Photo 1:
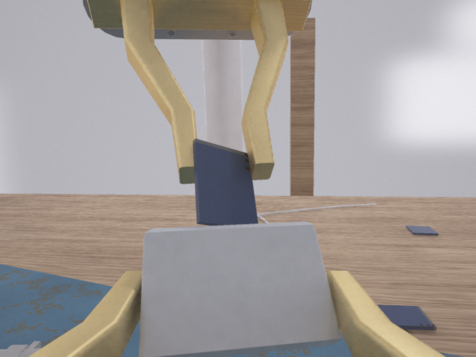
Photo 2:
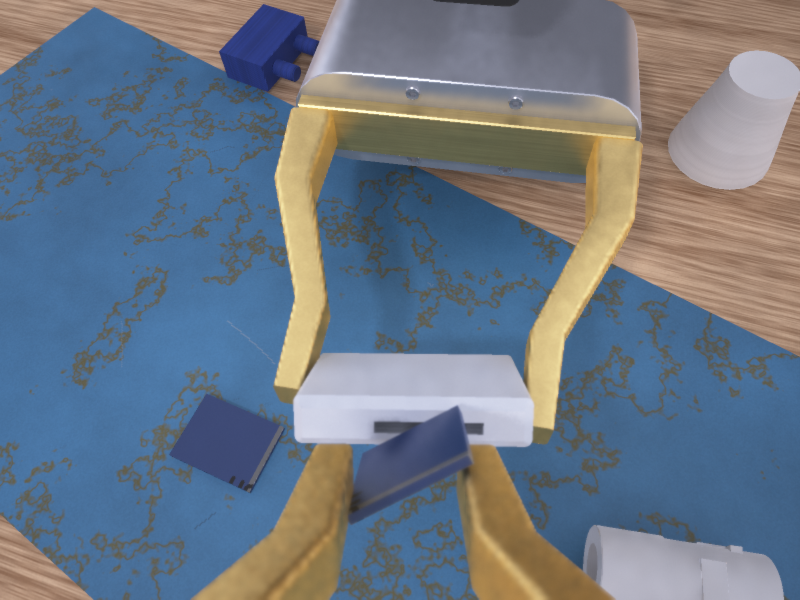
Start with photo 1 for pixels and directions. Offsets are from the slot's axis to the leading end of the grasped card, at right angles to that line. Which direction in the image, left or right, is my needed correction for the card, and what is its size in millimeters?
Left, 3.6 mm

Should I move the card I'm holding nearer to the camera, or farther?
I should move it nearer.

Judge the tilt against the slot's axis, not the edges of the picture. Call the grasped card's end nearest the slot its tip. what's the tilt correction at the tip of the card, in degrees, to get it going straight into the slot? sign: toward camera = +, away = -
+6°

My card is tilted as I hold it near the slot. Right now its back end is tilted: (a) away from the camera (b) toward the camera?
b
